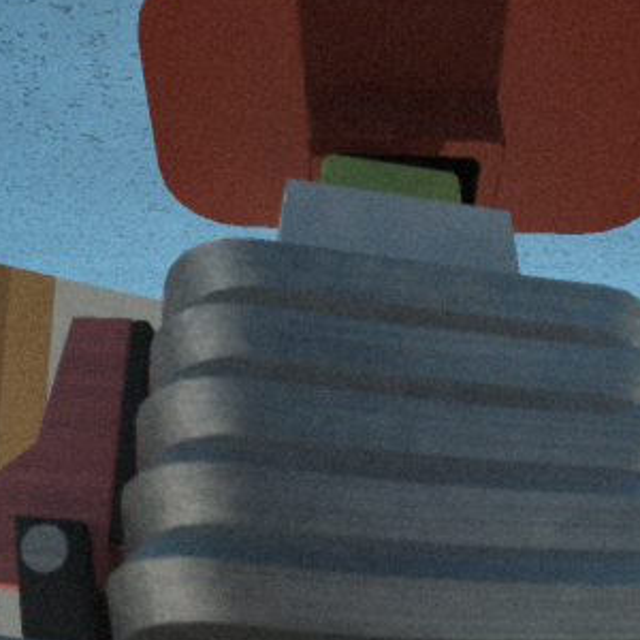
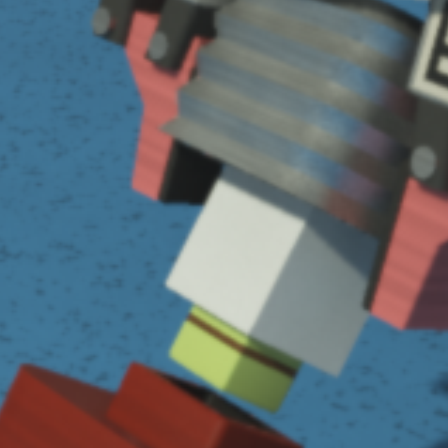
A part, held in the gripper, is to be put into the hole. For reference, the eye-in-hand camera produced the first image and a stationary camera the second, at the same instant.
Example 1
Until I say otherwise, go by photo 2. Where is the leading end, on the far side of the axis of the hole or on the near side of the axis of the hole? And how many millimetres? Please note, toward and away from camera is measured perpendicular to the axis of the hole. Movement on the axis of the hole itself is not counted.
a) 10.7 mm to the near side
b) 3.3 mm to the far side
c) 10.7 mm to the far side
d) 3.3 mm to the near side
b

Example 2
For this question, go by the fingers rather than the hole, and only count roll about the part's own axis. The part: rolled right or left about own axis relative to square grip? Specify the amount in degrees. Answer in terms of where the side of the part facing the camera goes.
11° left

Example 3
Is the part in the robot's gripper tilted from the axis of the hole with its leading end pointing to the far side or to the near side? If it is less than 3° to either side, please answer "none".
none

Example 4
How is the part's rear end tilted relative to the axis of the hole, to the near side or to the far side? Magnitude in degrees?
2° to the far side

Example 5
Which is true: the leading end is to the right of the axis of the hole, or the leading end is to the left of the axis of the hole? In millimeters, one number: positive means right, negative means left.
-0.7

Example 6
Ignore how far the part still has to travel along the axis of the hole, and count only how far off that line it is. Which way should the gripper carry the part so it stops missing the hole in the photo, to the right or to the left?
It should carry it to the right.

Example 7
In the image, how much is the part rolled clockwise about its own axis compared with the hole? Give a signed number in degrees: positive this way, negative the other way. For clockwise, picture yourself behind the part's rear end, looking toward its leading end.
+9

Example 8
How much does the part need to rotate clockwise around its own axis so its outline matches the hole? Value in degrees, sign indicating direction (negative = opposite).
-9
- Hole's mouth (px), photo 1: [403, 196]
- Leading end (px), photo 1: [382, 198]
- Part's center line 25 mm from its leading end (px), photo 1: [384, 362]
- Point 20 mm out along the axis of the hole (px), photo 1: [407, 323]
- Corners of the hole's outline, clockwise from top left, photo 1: [333, 155], [479, 158], [467, 234], [333, 231]
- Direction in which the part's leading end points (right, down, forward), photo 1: [0.00, -0.66, 0.75]
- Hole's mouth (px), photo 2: [217, 403]
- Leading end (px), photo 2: [221, 385]
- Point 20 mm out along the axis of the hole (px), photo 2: [273, 285]
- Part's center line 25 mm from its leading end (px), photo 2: [294, 241]
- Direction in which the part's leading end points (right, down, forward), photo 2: [-0.45, 0.89, 0.00]
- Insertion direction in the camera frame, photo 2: [-0.42, 0.91, 0.02]
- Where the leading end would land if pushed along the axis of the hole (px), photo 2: [214, 399]
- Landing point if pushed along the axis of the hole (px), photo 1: [382, 184]

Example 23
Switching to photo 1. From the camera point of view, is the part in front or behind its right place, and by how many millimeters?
In front, 2.1 mm

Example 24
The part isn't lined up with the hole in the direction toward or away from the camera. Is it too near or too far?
Too near
